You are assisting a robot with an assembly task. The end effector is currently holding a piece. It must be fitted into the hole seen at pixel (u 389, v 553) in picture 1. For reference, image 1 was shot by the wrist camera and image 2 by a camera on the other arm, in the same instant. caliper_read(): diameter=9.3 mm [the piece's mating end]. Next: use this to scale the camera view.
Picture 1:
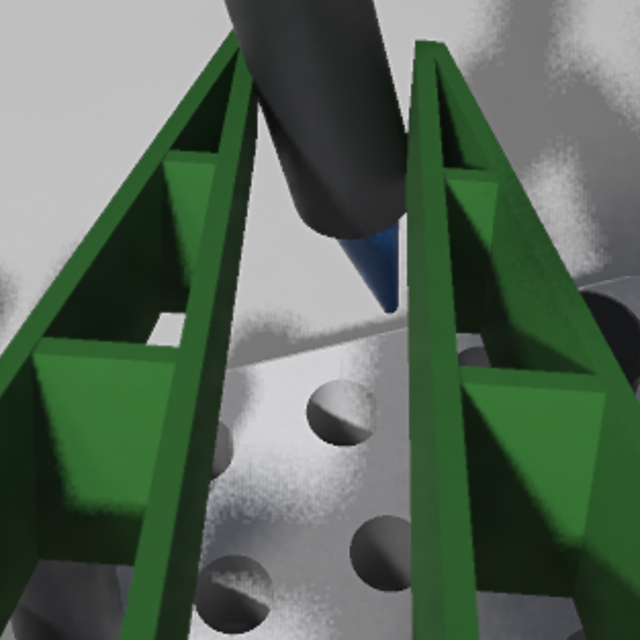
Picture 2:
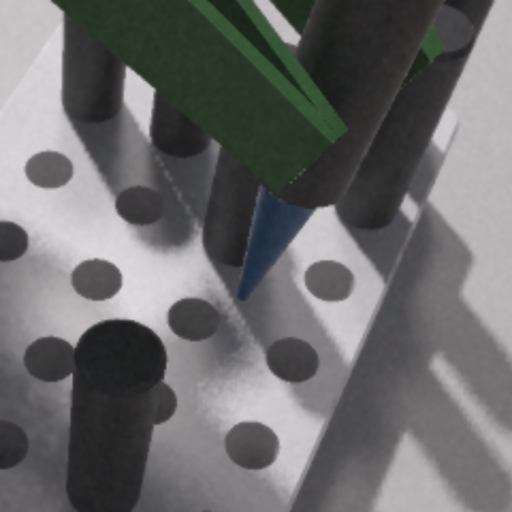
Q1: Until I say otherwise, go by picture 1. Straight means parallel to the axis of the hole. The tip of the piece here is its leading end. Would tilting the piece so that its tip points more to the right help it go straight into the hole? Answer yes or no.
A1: no
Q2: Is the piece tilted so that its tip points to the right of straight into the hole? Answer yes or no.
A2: yes
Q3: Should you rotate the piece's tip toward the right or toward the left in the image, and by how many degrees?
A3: Toward the left, 13°
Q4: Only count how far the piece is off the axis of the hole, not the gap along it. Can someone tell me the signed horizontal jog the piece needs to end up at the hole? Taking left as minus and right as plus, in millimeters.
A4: +4 mm
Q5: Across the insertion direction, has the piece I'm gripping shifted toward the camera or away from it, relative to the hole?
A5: It has shifted away from the camera.
